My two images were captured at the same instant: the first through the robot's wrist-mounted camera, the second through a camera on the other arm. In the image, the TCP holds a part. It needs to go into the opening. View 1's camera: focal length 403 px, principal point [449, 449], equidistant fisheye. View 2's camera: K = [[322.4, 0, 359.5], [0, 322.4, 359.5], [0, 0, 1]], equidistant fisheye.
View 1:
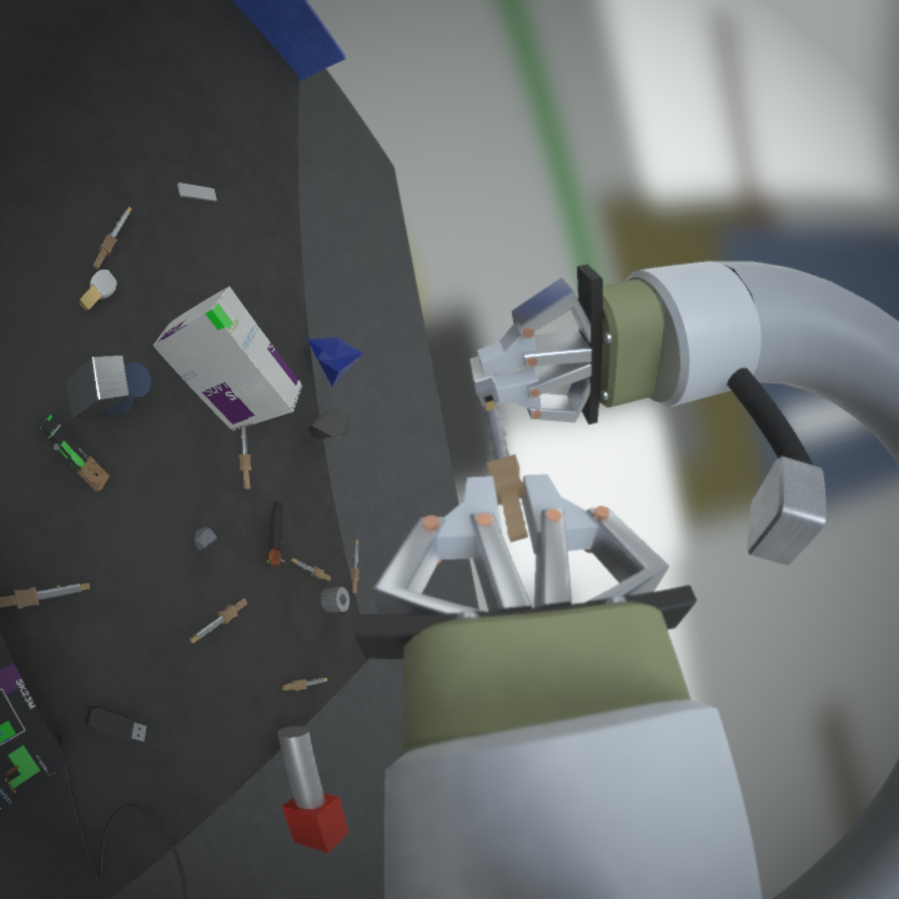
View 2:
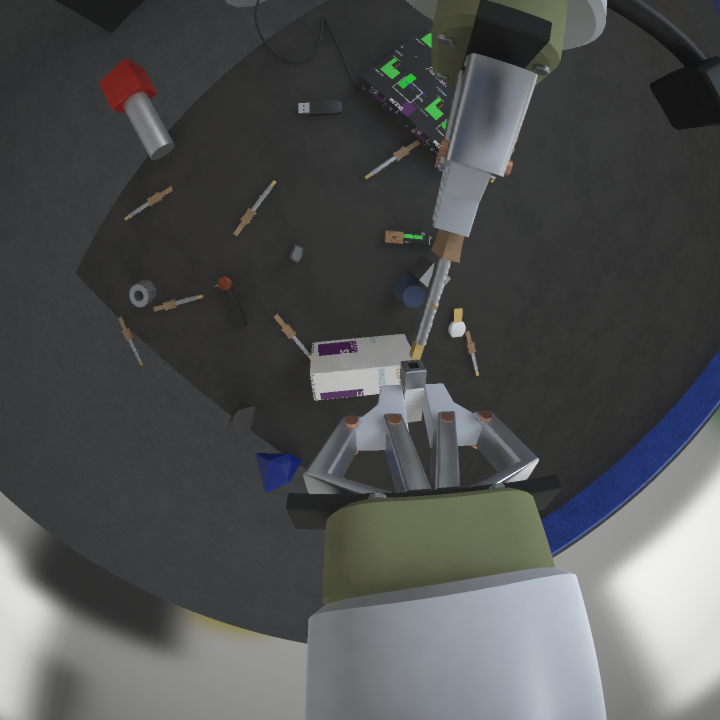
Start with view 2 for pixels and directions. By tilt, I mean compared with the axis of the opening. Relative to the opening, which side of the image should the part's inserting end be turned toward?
Right

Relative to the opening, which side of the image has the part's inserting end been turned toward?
Left
